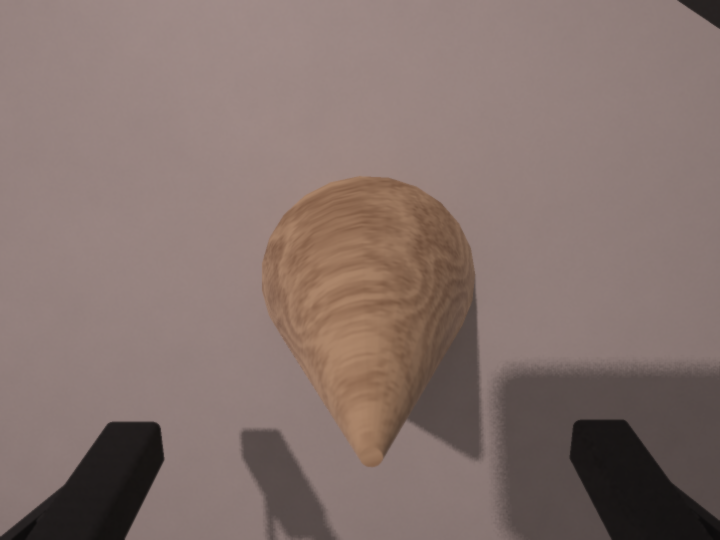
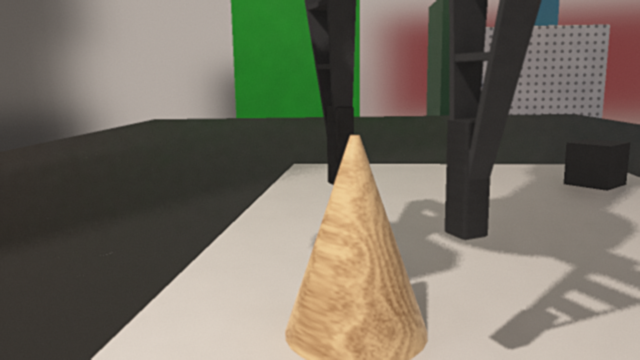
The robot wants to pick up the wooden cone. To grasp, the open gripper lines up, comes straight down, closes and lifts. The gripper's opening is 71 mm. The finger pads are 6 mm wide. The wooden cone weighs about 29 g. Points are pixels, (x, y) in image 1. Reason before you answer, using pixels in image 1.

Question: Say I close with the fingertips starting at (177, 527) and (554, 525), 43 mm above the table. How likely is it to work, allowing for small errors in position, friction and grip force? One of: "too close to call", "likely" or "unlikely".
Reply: Way in: clear.
Between the pads: nothing. They close 20 mm to the side of it.
Answer: unlikely
